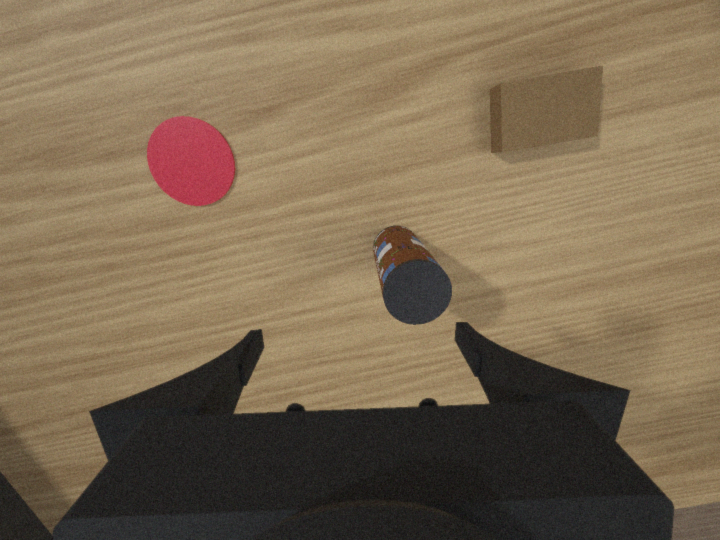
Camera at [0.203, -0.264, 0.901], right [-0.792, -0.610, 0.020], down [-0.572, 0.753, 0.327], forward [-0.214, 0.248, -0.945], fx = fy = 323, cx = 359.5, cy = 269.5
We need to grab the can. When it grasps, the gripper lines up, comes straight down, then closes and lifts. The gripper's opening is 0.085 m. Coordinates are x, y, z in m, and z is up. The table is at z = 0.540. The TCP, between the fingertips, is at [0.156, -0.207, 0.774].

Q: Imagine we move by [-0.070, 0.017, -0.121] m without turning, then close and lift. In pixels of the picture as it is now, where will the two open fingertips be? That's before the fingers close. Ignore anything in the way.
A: [360, 320] and [459, 316]

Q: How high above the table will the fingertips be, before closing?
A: 0.113 m

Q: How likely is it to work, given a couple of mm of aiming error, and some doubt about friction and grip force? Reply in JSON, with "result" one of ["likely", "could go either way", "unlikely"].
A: {"result": "unlikely"}

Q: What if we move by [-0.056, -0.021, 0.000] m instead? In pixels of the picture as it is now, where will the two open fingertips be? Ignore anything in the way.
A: [390, 369] and [573, 362]

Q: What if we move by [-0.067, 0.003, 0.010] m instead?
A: [377, 430] and [560, 423]

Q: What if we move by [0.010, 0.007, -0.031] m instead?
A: [255, 306] and [414, 300]

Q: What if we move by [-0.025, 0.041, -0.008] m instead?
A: [267, 411] and [432, 405]

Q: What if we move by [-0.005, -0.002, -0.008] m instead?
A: [278, 330] and [459, 324]

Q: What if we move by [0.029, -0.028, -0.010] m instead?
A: [246, 244] and [442, 238]

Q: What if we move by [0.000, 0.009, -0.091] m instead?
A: [290, 280] and [408, 276]

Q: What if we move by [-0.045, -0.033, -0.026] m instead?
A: [383, 312] and [544, 306]
